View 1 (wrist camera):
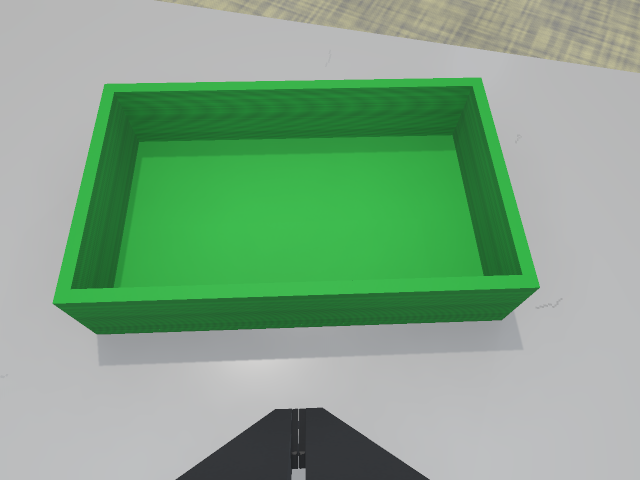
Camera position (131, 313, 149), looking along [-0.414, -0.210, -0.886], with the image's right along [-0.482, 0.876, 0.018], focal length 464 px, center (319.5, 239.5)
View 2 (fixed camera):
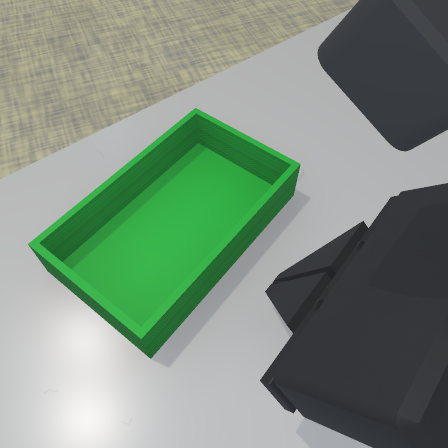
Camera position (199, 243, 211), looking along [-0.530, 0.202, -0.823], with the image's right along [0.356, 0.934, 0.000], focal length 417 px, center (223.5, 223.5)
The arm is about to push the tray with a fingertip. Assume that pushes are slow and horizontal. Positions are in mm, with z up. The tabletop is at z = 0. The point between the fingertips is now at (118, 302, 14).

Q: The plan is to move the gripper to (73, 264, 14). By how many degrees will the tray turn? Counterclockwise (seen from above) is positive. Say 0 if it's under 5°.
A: -6

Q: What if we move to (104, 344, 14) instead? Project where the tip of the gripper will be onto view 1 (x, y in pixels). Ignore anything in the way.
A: (463, 448)

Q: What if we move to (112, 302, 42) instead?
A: (309, 373)

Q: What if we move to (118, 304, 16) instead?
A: (305, 418)
